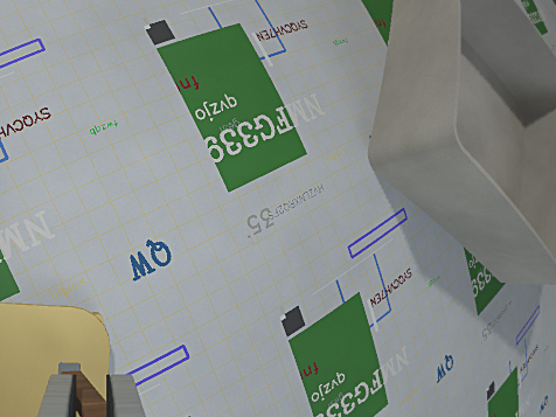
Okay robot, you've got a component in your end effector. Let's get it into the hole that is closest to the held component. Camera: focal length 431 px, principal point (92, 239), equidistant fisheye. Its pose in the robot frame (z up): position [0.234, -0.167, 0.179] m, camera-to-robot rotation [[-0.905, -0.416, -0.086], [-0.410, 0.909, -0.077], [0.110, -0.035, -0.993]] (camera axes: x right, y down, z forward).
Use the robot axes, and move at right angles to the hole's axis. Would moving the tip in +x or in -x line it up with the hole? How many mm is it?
+x, 0.3 mm

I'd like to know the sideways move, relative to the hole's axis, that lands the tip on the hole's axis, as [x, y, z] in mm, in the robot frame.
[0.3, -0.2, 0.0]

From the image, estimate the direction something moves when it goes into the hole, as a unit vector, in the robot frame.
[0.00, 0.00, -1.00]

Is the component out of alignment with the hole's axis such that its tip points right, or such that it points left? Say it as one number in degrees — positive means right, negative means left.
-7

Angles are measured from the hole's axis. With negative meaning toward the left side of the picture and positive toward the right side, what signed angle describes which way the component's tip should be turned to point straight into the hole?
+7°

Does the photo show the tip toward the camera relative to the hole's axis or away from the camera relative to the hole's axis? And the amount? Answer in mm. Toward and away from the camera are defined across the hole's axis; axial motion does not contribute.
Away, 0.3 mm

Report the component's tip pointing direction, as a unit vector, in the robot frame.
[0.10, 0.06, -0.99]

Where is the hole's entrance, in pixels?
(69, 370)

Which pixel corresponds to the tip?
(71, 377)

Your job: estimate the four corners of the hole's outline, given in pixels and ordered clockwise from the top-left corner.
(58, 362), (80, 363), (79, 378), (58, 378)

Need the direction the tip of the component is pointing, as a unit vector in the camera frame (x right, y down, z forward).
[-0.22, 0.05, 0.97]

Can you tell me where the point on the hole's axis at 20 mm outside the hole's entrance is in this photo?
(72, 385)

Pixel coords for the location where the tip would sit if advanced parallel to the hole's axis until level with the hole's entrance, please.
(69, 371)

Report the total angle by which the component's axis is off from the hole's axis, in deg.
7°
